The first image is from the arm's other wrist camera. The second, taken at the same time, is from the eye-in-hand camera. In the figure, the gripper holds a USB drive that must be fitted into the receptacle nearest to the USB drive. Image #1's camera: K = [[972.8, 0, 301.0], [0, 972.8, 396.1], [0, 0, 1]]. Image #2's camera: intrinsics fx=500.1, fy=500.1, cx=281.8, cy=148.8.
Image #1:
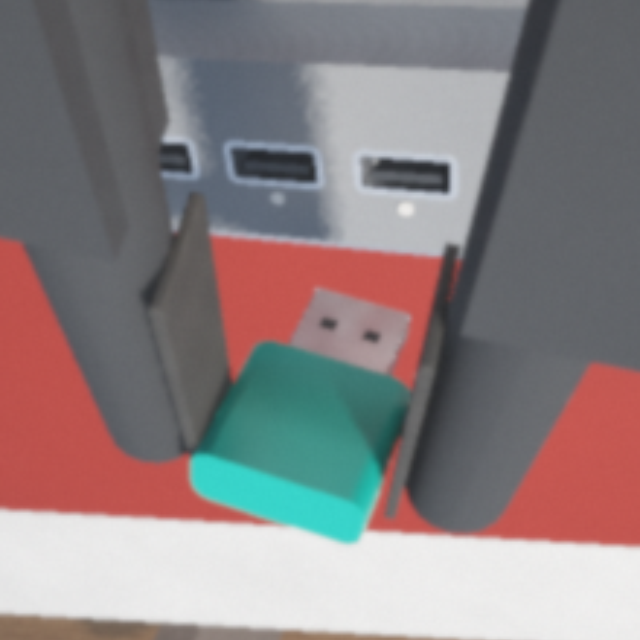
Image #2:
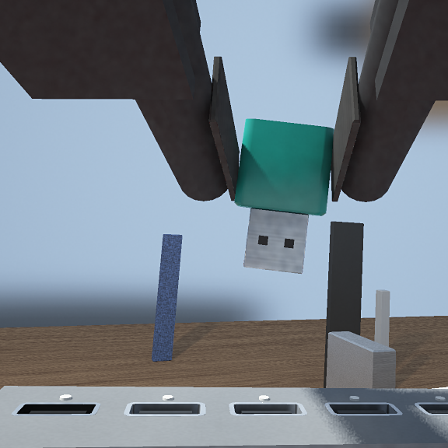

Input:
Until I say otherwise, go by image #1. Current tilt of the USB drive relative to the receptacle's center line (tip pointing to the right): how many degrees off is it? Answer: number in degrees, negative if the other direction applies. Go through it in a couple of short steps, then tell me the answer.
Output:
Tip at (362, 313)
30 mm back along its center line: (275, 499)
If it were straight, that would be at (292, 504)
The difference has a component of 16.9 px to the left
At about 9.8 px/mm, that's 16.9 / 9.8 = 1.7 mm
Its rear end leans asin(1.7 / 30) = 3° that way, so its tip points to the right
Answer: 3
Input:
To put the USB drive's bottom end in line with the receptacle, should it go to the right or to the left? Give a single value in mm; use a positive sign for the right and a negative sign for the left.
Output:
-1.0
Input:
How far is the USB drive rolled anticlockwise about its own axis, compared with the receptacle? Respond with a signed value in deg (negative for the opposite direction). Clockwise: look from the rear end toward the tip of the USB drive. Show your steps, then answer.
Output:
Across its tip, its midline runs from (315, 299) to (409, 326)
Matched to the receptacle, that would run from (316, 305) to (410, 320)
So it's rolled about 10° clockwise
Answer: -10
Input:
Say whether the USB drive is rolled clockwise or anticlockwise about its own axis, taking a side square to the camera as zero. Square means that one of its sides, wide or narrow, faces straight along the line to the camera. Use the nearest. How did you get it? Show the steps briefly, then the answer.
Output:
Across its tip, its midline runs from (315, 299) to (409, 326)
Square to the camera, that would run from (317, 292) to (407, 333)
So it's rolled about 12° anticlockwise
Answer: anticlockwise
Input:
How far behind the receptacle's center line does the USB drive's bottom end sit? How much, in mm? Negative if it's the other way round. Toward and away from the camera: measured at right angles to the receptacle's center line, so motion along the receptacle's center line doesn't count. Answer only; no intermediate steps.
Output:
2.8
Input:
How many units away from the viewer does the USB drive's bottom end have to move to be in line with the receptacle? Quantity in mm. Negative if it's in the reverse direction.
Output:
-2.8
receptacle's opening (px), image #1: (405, 175)
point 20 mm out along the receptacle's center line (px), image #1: (371, 265)
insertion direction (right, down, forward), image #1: [0.28, -0.71, 0.65]
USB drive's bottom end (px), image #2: (273, 269)
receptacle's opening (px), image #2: (267, 409)
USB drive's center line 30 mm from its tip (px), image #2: (289, 126)
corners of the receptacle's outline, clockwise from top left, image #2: (233, 404), (297, 404), (302, 414), (235, 414)
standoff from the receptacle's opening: 25.7 mm
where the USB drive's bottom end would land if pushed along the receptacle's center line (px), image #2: (265, 403)
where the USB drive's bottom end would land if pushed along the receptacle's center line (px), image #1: (406, 193)
